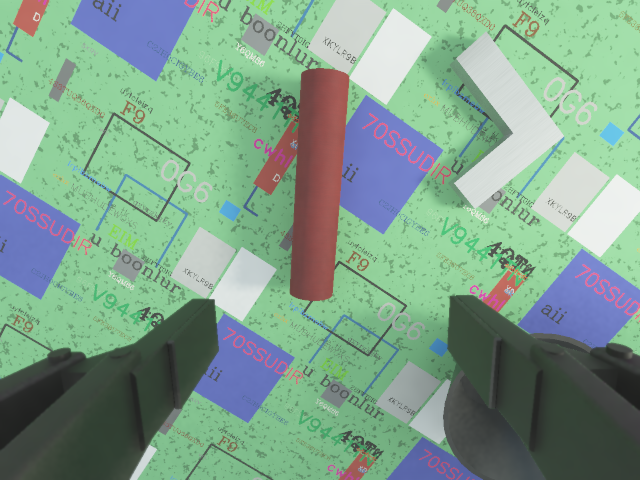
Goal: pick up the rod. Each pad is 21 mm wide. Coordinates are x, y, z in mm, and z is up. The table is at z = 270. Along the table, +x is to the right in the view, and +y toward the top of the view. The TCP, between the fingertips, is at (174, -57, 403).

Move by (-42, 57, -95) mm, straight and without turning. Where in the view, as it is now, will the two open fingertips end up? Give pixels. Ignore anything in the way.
(196, 176) and (332, 172)

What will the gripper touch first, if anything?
Nothing

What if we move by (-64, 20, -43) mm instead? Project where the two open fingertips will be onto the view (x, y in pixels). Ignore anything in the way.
(119, 249) and (290, 246)

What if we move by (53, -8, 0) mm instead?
(356, 345) and (589, 343)

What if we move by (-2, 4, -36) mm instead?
(236, 284) and (416, 282)

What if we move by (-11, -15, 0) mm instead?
(190, 359) and (415, 358)

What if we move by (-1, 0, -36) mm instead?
(239, 292) and (417, 290)

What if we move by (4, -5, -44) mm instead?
(254, 296) and (425, 294)

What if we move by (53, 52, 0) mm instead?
(359, 187) and (615, 181)

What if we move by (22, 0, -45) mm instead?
(288, 287) and (459, 285)
